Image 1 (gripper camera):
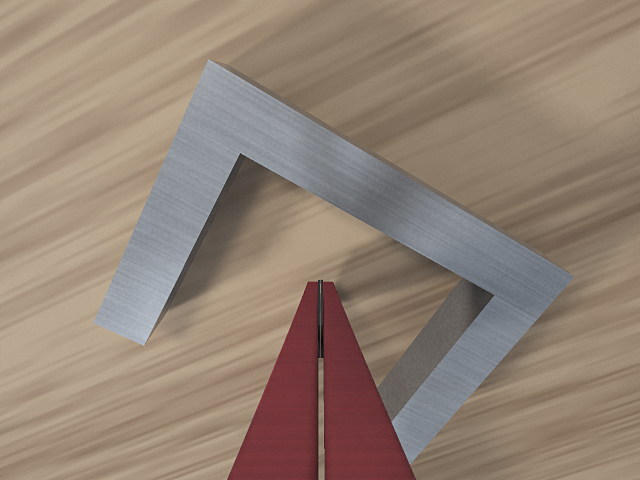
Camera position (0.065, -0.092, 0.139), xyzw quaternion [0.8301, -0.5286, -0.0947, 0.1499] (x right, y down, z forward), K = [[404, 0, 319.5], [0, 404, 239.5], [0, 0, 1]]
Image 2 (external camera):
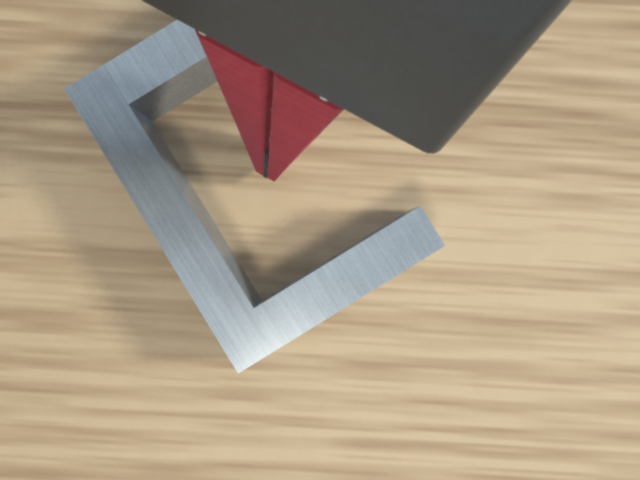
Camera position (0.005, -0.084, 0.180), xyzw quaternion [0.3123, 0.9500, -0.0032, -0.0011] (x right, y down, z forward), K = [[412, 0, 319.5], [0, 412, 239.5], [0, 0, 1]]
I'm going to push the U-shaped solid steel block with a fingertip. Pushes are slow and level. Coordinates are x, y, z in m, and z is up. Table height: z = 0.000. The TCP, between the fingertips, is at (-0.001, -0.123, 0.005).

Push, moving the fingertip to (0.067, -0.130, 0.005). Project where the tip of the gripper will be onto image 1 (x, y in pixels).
(428, 135)

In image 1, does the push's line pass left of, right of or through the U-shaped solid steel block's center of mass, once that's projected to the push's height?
Through it

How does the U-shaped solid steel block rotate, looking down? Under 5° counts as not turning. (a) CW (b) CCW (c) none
c

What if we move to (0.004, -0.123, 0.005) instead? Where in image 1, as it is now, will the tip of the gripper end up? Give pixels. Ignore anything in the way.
(325, 287)

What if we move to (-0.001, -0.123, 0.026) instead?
(320, 327)
